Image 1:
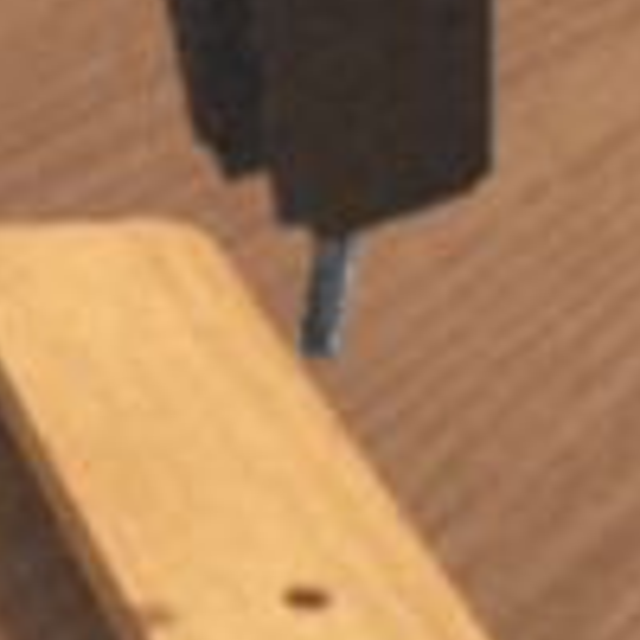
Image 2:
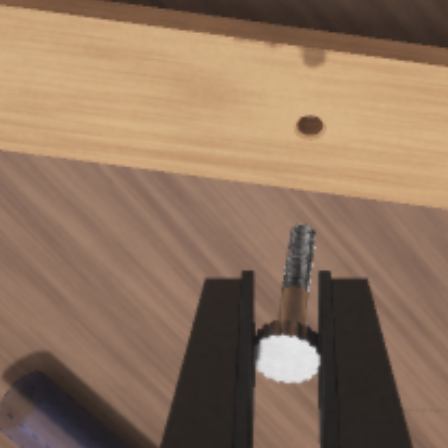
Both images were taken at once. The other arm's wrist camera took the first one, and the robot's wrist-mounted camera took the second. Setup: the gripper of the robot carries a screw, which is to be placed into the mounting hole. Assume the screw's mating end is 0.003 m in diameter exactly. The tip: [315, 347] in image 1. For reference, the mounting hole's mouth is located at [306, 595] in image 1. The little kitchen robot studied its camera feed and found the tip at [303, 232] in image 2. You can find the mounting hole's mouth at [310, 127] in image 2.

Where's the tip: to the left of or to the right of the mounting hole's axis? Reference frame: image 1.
Left

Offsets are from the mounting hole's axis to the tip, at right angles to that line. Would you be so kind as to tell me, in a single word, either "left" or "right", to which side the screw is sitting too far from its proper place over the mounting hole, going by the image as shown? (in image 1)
left

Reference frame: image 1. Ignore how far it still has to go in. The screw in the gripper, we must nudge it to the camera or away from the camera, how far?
Away from the camera, 1.4 mm.

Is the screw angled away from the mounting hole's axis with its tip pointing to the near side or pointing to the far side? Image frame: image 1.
Far side

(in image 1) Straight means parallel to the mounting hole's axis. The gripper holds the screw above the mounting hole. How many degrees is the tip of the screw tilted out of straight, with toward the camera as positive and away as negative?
-4°
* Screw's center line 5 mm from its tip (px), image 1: [326, 282]
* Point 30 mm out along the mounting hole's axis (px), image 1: [351, 200]
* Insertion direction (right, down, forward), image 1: [-0.06, 0.89, 0.44]
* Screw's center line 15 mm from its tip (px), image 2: [288, 338]
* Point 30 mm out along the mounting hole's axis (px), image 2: [306, 315]
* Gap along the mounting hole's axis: 19.7 mm
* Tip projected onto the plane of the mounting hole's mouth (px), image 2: [305, 116]
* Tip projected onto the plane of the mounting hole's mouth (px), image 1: [287, 603]

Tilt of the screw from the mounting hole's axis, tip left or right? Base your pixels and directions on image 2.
Right

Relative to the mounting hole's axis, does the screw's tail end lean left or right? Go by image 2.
Left
